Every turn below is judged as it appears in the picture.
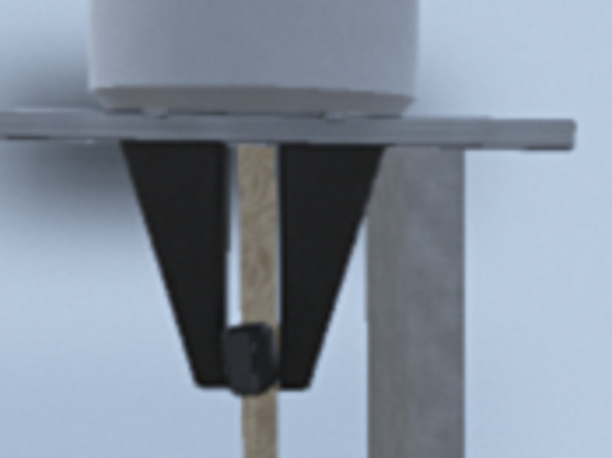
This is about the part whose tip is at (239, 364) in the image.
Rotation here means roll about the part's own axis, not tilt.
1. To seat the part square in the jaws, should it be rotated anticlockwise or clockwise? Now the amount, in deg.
clockwise, 7.9°
